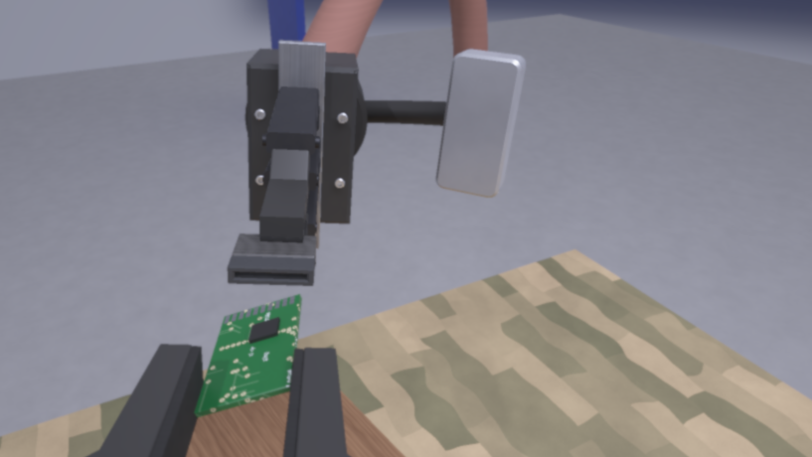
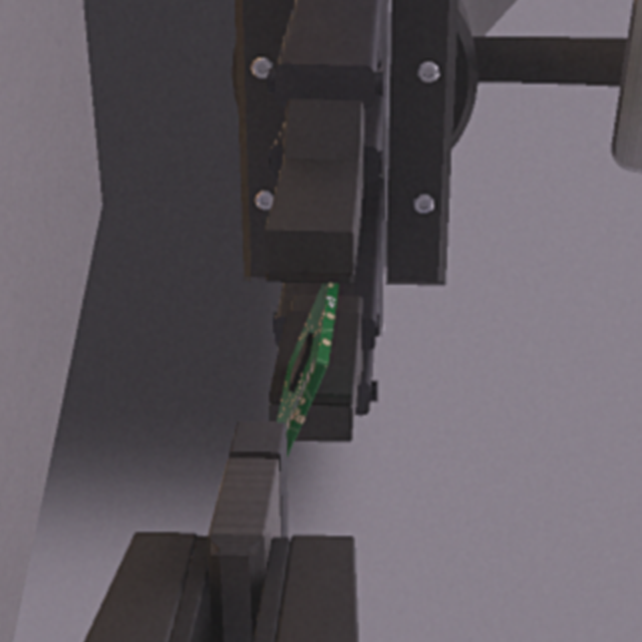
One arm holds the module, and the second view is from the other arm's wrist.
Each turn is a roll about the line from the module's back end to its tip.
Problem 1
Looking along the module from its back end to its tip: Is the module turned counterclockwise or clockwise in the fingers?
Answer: Counterclockwise
